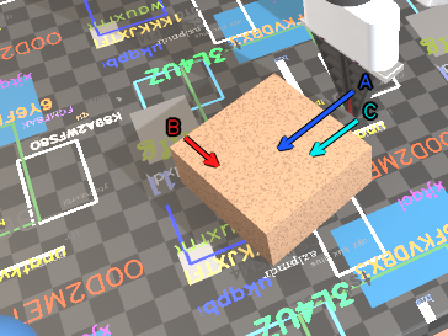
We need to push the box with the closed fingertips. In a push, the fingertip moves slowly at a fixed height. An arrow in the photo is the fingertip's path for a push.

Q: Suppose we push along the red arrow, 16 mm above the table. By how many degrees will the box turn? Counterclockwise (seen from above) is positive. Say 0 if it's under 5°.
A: 13
